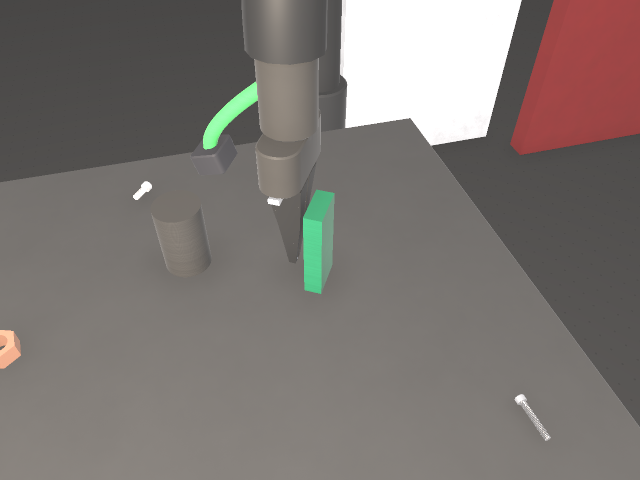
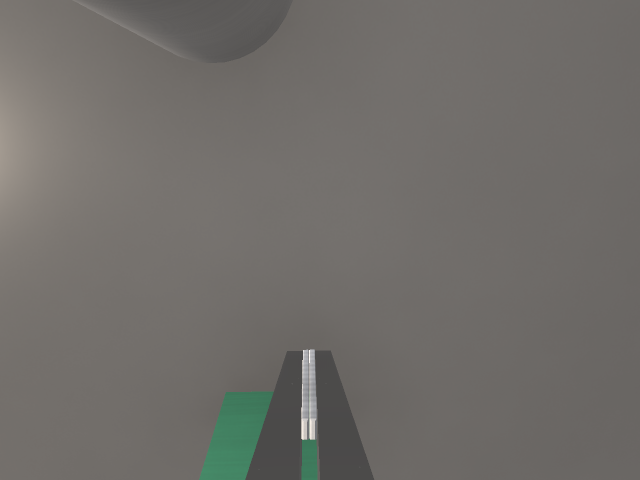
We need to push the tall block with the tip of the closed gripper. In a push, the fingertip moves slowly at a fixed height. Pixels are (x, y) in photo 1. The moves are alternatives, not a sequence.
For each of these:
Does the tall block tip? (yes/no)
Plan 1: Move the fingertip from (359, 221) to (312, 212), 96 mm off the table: yes
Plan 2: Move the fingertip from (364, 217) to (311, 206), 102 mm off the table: yes
